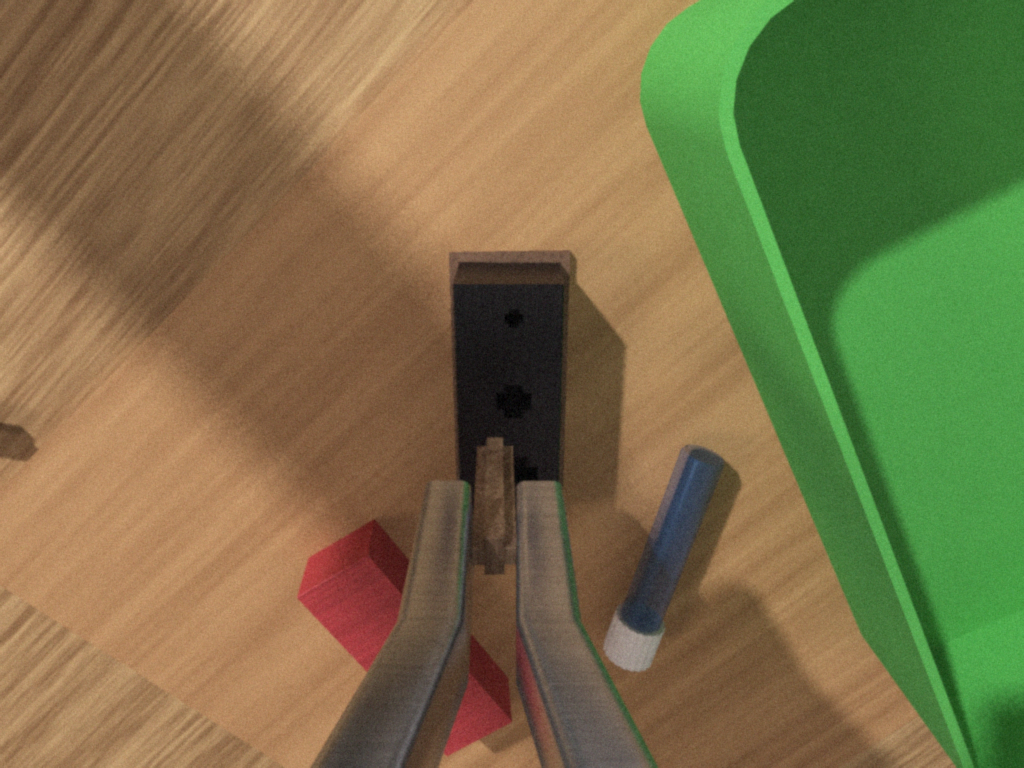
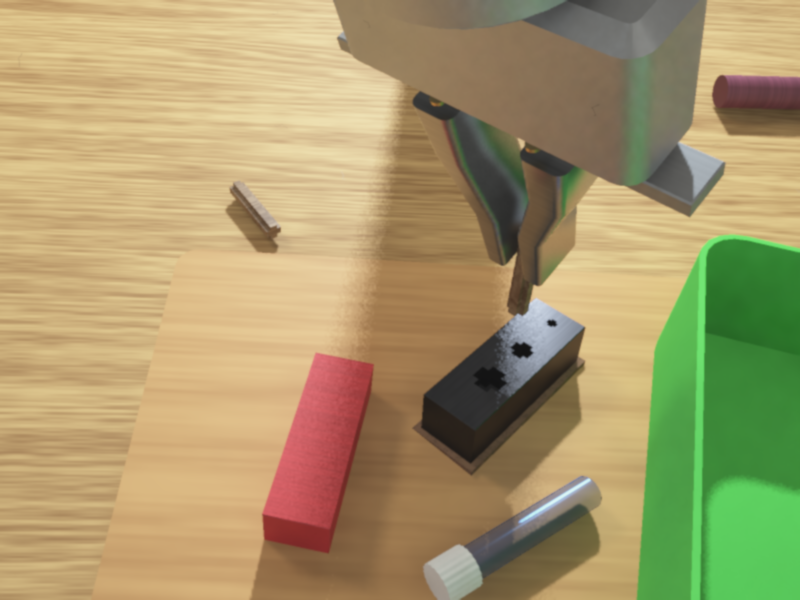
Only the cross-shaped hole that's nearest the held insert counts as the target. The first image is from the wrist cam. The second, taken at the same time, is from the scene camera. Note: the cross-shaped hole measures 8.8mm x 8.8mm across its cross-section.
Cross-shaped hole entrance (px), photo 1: [513, 401]
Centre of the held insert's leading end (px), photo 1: [495, 453]
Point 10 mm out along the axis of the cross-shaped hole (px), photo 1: [513, 419]
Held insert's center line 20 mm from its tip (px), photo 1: [494, 500]
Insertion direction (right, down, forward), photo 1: [0.00, -0.39, 0.92]
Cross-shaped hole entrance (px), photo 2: [521, 350]
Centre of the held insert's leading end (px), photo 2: [517, 309]
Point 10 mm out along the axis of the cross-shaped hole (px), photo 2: [525, 333]
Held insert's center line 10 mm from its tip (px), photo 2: [520, 291]
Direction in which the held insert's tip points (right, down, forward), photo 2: [-0.04, 0.70, 0.71]
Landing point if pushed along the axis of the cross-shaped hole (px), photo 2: [510, 348]
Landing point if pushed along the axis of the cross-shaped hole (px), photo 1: [497, 410]
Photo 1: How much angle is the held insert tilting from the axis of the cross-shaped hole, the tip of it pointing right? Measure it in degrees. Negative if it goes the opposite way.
-1
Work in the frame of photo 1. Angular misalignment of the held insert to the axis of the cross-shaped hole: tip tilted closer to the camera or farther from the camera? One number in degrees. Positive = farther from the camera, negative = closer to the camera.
0
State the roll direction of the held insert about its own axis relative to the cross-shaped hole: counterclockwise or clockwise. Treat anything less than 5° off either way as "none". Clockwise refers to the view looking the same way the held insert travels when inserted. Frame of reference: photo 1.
none
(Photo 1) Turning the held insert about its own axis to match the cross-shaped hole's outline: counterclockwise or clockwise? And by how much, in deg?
0°
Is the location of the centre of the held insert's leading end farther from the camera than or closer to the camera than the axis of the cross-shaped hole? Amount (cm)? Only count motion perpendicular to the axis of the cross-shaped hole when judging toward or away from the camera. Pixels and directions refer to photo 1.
0.26 cm farther
